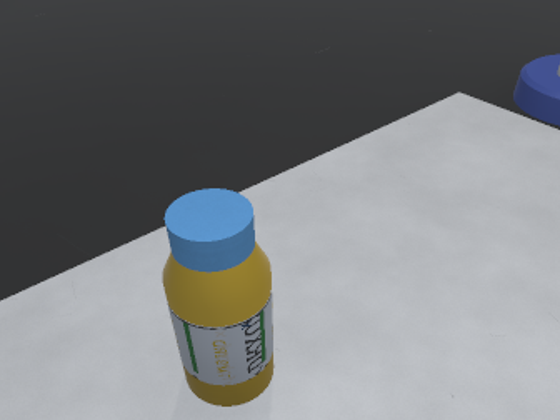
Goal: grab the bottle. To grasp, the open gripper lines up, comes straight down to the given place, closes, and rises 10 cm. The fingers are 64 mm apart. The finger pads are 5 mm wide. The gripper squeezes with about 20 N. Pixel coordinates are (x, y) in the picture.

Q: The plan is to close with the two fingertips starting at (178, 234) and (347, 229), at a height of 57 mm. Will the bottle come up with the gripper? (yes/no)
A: no
